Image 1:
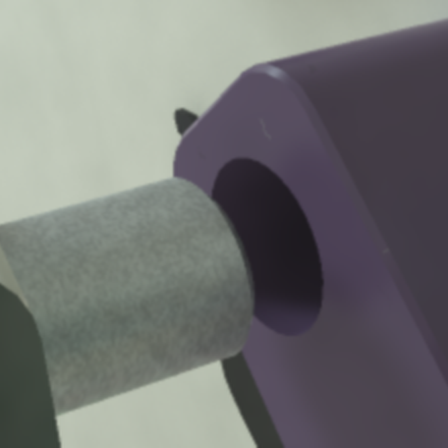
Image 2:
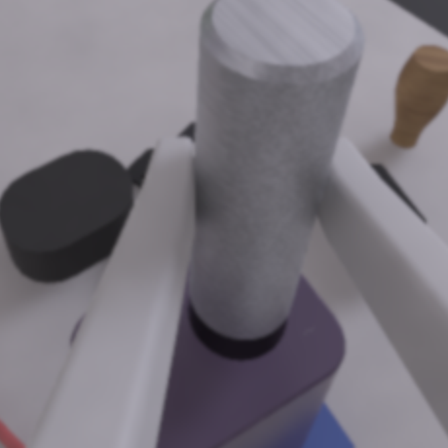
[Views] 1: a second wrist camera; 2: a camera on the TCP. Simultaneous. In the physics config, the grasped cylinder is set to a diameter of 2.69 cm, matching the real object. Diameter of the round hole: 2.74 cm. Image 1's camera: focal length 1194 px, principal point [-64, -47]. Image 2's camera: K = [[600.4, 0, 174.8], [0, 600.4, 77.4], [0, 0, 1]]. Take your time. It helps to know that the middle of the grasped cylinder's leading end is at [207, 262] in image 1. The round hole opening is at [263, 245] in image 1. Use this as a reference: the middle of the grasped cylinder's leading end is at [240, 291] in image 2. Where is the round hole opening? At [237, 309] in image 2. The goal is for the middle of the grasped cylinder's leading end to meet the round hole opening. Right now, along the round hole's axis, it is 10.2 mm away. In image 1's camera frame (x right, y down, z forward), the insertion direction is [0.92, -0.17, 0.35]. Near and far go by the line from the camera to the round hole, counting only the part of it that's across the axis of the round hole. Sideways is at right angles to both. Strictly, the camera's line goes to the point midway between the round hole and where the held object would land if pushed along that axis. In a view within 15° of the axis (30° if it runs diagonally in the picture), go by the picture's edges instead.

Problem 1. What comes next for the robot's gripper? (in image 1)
It's lined up and straight, so slide it straight in.
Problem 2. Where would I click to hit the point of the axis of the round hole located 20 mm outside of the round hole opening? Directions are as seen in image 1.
[151, 280]
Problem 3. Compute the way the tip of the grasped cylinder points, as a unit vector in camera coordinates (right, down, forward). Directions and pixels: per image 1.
[0.92, -0.17, 0.35]
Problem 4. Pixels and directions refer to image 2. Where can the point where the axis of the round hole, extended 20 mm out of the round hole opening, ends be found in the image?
[243, 272]
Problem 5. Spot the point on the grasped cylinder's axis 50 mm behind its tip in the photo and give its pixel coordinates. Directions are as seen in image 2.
[259, 171]
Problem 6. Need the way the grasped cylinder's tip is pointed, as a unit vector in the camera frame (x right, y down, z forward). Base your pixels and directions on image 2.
[0.00, 0.74, 0.68]
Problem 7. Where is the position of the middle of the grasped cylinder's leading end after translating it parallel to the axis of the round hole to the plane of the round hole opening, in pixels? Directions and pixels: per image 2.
[237, 309]
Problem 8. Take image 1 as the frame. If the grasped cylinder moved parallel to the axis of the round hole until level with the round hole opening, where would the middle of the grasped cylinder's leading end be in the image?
[263, 245]
